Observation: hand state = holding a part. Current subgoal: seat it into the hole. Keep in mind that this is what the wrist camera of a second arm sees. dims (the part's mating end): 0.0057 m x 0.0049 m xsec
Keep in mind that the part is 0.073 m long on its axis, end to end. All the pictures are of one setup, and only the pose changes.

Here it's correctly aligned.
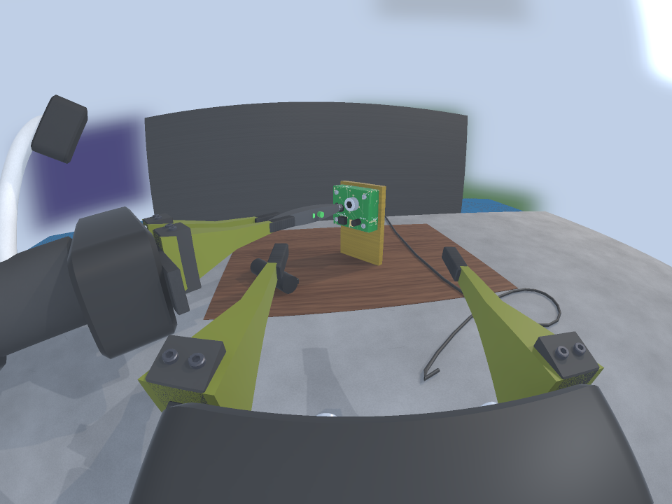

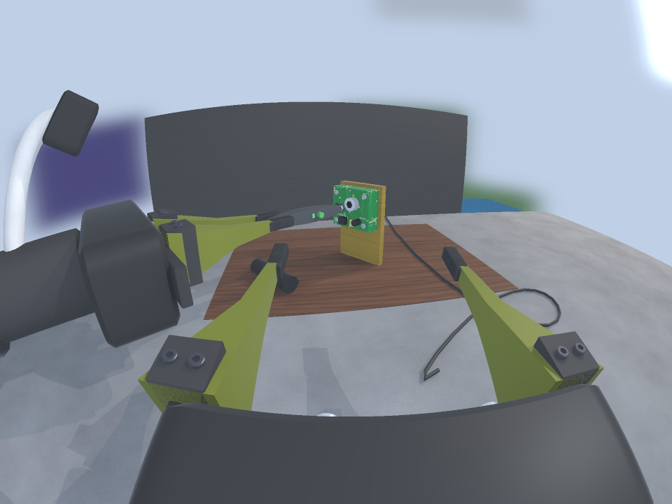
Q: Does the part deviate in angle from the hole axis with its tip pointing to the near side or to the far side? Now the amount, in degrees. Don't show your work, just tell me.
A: near side, 6°
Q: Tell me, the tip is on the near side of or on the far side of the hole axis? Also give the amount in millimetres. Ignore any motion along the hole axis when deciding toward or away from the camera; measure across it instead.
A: far side, 0.8 mm
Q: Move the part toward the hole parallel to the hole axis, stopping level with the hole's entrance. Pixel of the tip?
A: (348, 206)
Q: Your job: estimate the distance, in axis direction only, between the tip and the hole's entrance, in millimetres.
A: 7.1 mm

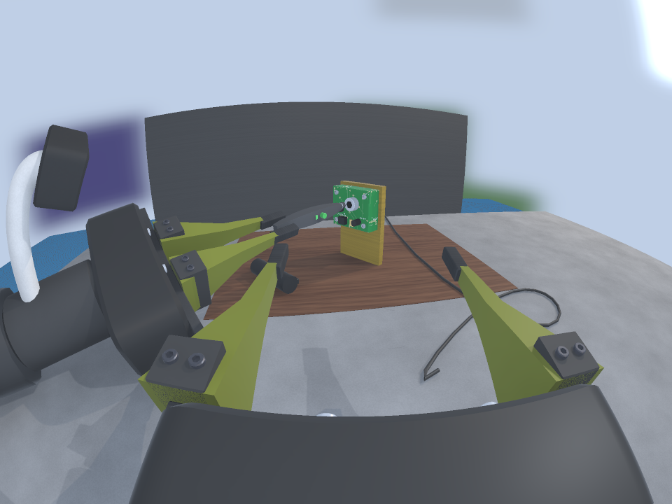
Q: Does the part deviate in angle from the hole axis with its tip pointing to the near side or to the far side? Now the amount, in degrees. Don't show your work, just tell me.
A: near side, 4°
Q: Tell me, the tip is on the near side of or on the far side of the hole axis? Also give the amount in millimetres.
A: far side, 3.5 mm
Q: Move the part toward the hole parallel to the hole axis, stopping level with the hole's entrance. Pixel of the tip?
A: (346, 204)
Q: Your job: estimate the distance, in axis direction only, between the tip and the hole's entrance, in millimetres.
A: 3.3 mm

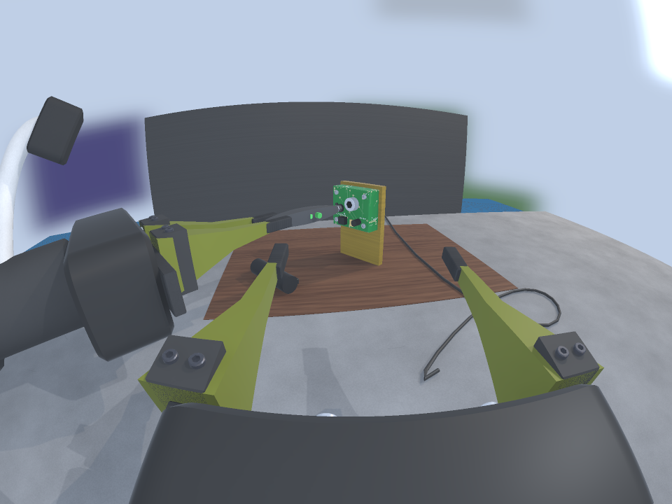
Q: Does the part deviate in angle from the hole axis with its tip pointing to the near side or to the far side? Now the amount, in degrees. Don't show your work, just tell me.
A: near side, 2°
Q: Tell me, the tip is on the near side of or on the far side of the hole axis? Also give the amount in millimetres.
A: near side, 0.9 mm
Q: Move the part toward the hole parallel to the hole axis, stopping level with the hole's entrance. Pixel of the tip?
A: (350, 205)
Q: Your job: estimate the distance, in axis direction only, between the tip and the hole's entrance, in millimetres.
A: 13.5 mm
